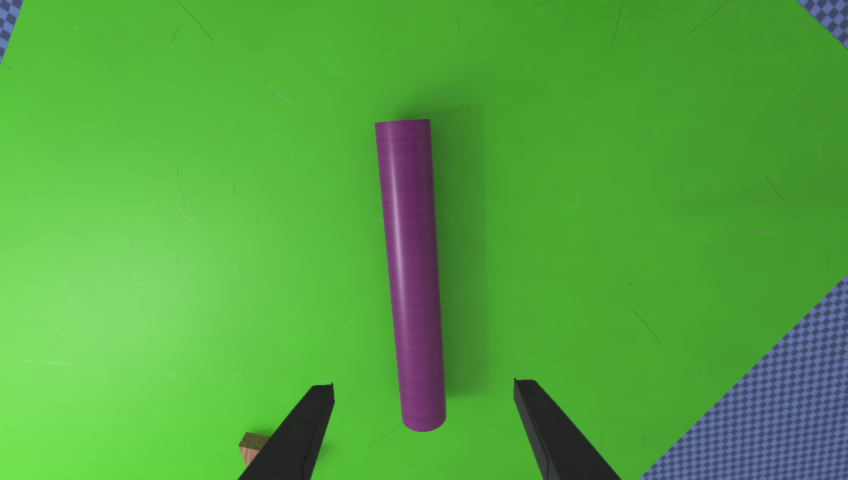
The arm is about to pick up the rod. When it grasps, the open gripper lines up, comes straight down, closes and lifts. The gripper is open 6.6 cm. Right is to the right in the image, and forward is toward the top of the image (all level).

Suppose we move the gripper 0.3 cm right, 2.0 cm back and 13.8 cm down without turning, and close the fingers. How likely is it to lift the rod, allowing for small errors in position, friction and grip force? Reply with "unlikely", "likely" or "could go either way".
likely
